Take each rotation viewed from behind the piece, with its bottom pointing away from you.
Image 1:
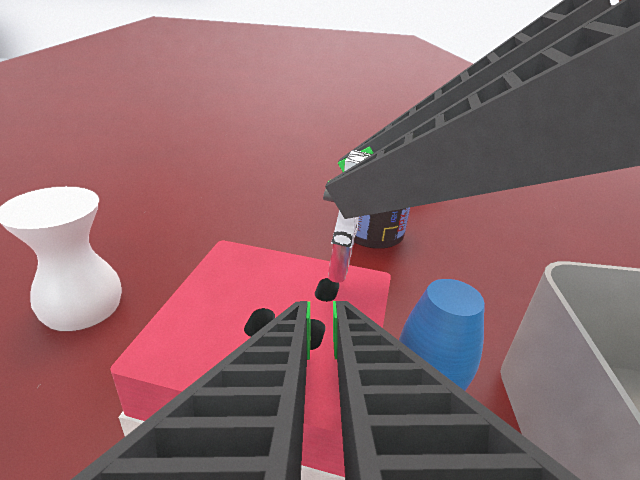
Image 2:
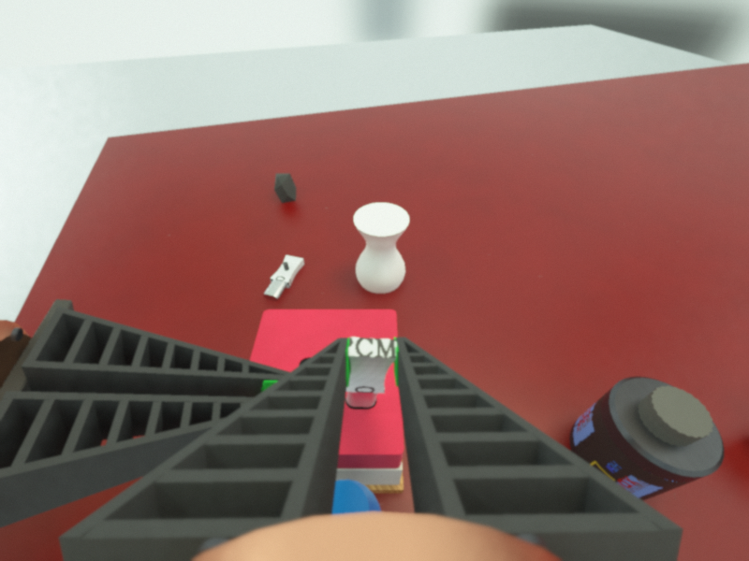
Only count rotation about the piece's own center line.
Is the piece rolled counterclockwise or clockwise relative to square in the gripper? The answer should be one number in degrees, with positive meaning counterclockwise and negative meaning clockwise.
0
